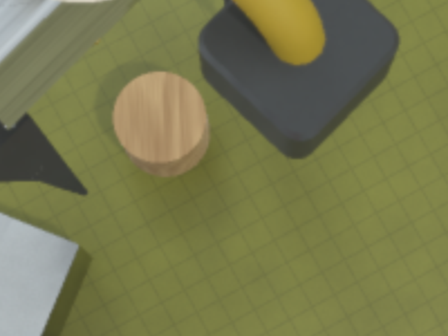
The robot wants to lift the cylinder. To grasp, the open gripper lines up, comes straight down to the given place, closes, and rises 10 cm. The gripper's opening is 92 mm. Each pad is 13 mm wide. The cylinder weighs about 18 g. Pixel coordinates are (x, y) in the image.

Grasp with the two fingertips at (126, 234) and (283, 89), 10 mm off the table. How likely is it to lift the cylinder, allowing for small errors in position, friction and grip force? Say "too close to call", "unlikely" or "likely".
unlikely
